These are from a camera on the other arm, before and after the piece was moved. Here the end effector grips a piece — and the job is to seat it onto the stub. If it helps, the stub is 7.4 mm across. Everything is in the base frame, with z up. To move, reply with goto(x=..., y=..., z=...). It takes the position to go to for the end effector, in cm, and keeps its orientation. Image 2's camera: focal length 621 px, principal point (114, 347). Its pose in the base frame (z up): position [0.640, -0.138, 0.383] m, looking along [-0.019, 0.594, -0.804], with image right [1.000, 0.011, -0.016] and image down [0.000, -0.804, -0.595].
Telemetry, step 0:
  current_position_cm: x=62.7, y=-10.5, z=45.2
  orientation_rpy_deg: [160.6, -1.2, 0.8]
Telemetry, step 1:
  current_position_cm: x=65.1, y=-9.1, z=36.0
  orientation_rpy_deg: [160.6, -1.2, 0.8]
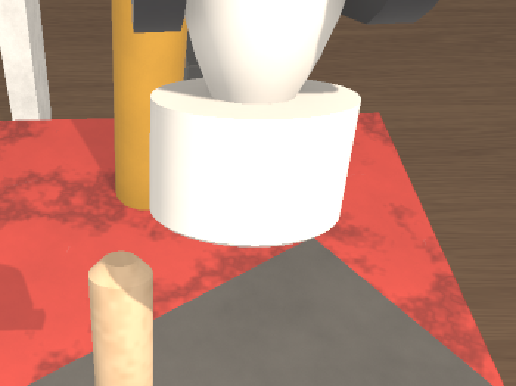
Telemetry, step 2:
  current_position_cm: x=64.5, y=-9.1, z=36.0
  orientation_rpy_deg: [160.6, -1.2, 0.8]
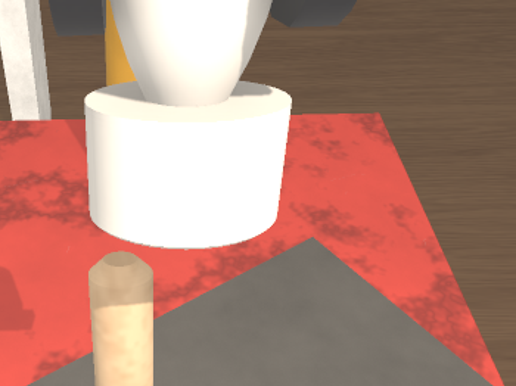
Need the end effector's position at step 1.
x=65.1, y=-9.1, z=36.0
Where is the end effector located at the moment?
x=64.5, y=-9.1, z=36.0
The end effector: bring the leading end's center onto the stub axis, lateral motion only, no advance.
goto(x=63.9, y=-8.2, z=35.7)
